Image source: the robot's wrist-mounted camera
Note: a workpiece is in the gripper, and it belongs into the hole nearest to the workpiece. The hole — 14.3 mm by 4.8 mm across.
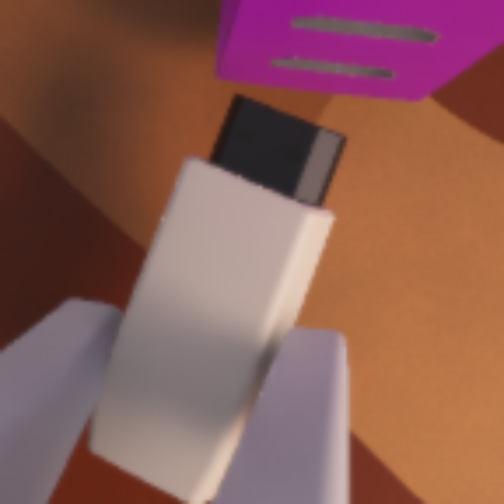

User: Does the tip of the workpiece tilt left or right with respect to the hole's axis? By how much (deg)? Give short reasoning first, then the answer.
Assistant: Tip at (288, 113)
30 mm back along its center line: (199, 345)
If it were straight, that would be at (275, 369)
The difference has a component of 78.6 px left
At about 9.0 px/mm, that's 78.6 / 9.0 = 8.7 mm
Its tail end leans asin(8.7 / 30) = 17° that way, so its tip points right
Answer: right, 17°
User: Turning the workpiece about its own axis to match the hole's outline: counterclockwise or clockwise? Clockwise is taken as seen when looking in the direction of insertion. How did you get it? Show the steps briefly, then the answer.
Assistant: Across its tip, its midline runs from (236, 92) to (343, 135)
Matched to the hole, that would run from (232, 90) to (345, 135)
So it's rolled about 25° counterclockwise
Answer: clockwise
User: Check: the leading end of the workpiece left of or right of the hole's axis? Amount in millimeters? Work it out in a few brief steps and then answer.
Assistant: Tip at (288, 113), hole at (334, 67)
Gap along the axis ≈ 6.0 mm
Pushed straight in, it lands at (292, 64)
Its miss has a component of 42.5 px left
Scale that way ≈ 8.55 px/mm
Offset = 42.5 / 8.55 = 5.0 mm
Answer: left, 5.0 mm
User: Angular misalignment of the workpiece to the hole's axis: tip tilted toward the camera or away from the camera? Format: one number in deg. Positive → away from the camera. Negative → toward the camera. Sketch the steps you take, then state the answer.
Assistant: If it were straight, the workpiece would be seen about 81° from end-on
It's seen about 90° from end-on
Its tail end leans 90 - 81 = 9° away from the camera, so its tip points toward the camera
Answer: -9
